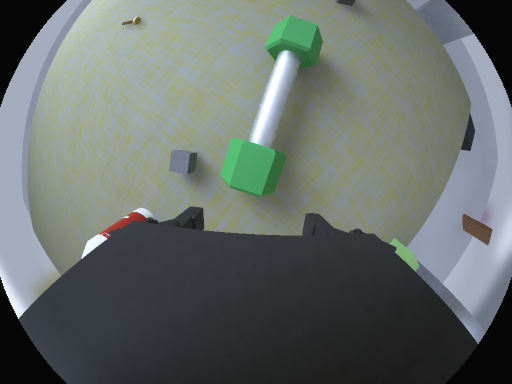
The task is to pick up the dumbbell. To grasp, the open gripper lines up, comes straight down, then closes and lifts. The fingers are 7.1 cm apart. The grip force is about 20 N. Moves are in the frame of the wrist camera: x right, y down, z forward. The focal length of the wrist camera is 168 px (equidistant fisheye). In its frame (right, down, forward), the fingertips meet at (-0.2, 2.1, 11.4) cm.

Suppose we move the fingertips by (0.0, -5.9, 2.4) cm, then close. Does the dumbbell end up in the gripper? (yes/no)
no

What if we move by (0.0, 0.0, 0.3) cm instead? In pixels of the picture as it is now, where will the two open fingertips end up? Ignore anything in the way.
(205, 217) and (302, 222)

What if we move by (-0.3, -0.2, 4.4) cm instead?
(214, 208) and (288, 212)

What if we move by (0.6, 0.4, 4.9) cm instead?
(225, 215) and (296, 218)

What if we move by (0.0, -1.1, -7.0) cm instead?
(140, 214) and (362, 226)
